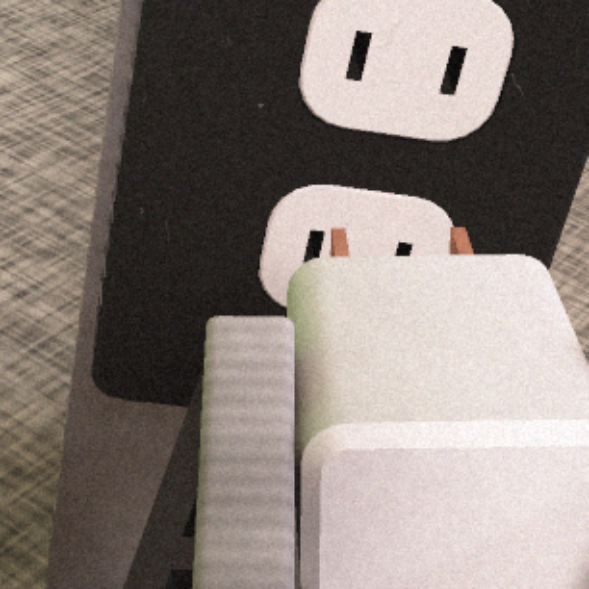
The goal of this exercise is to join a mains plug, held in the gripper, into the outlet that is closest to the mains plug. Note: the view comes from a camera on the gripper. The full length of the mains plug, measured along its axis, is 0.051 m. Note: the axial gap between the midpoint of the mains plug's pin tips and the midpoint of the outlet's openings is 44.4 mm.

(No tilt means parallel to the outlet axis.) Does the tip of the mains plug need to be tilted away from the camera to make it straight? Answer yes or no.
no
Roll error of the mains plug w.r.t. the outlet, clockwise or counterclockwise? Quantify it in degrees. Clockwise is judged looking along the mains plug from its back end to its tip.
counterclockwise, 10 degrees
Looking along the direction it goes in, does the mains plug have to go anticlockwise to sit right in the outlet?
No
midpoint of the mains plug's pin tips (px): [396, 253]
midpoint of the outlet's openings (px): [406, 63]
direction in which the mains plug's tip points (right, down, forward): [-0.03, -0.48, 0.87]
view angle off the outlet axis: 26 degrees
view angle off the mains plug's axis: 26 degrees
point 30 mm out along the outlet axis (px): [434, 178]
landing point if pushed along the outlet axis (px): [361, 69]
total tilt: 8 degrees
